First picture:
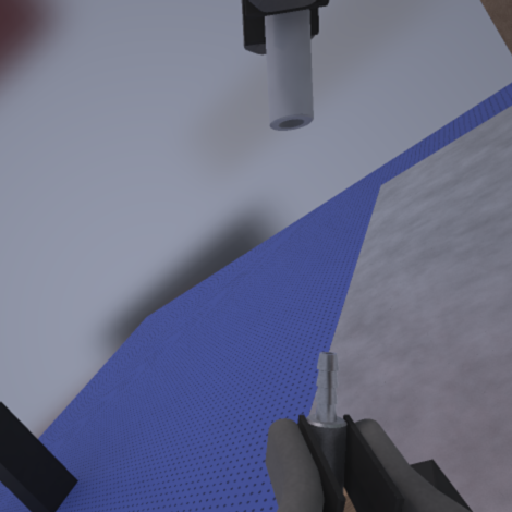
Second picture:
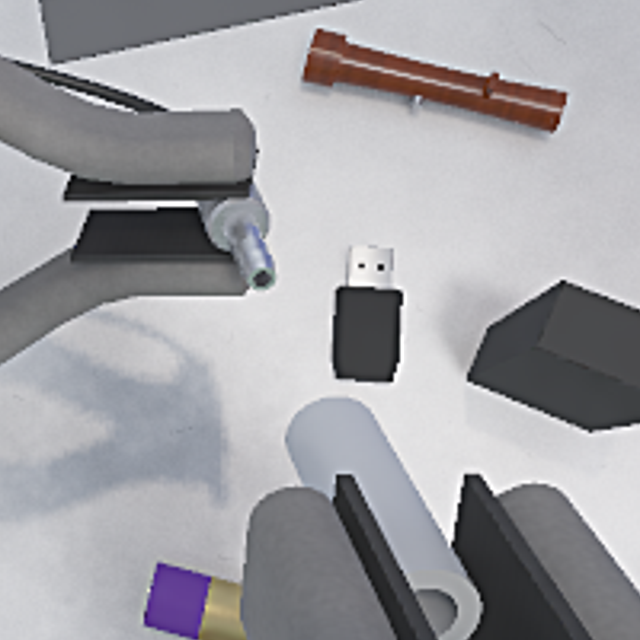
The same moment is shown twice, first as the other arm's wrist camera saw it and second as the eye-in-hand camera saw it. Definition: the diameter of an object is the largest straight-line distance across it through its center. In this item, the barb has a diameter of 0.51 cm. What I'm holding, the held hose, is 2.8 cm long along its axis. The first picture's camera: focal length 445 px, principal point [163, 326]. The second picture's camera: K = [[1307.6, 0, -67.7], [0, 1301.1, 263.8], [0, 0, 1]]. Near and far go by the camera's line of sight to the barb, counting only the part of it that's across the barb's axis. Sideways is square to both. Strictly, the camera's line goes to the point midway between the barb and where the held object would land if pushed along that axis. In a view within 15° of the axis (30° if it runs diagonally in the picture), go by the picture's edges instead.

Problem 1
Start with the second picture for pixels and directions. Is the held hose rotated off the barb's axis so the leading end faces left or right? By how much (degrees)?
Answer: left, 2 deg
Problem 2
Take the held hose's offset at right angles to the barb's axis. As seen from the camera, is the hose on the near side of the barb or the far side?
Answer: near
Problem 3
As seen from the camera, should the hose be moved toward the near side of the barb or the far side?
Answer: far
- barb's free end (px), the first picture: [328, 353]
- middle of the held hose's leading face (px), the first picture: [291, 123]
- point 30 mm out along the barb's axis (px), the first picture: [333, 226]
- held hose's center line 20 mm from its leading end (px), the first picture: [287, 28]
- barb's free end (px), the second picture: [262, 279]
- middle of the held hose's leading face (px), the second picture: [330, 433]
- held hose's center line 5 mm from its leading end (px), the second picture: [344, 460]
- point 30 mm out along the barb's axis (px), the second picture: [314, 399]
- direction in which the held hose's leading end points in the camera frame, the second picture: [0.01, -0.41, 0.91]
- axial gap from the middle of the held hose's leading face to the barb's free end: 52 mm
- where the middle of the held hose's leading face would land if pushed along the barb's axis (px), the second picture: [234, 210]
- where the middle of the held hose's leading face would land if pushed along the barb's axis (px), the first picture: [284, 355]
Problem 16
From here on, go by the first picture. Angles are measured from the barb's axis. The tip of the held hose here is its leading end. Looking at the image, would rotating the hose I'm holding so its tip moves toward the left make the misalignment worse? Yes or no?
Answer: No
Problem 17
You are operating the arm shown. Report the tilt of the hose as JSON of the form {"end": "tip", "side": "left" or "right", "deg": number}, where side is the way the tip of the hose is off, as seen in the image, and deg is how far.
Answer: {"end": "tip", "side": "right", "deg": 4}
